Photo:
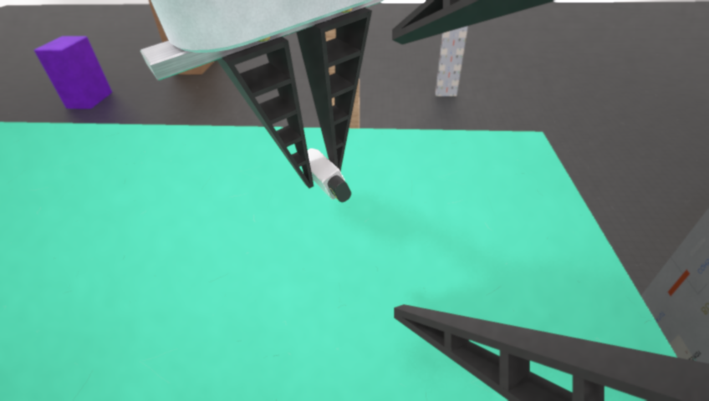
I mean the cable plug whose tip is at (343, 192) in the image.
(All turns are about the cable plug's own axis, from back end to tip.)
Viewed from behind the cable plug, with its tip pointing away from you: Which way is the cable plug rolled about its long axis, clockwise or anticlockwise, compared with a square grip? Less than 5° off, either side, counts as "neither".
clockwise

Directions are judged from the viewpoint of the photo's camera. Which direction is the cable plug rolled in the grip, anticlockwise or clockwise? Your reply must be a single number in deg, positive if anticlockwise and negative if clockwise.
14

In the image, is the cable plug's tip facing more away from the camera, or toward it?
toward

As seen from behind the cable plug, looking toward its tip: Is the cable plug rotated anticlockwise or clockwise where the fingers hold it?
clockwise

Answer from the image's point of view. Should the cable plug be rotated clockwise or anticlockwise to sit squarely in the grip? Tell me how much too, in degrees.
clockwise, 14°
